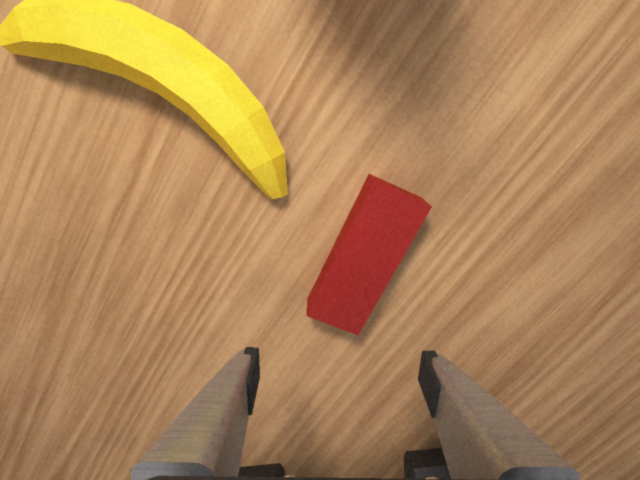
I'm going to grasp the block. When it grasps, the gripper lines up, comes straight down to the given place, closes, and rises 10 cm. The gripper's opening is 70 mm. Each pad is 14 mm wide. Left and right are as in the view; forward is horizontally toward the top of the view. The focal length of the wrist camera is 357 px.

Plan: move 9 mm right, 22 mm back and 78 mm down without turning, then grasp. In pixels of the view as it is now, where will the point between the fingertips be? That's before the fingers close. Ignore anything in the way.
(345, 310)

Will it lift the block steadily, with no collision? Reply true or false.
true

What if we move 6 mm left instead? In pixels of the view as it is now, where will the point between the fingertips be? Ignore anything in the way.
(326, 363)

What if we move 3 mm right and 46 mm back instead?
(344, 441)

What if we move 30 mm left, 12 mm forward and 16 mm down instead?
(274, 320)

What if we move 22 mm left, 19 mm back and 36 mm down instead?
(295, 347)

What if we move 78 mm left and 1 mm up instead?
(159, 366)

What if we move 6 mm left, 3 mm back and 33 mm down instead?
(325, 325)

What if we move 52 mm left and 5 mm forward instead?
(219, 355)

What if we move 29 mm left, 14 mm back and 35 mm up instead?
(263, 462)
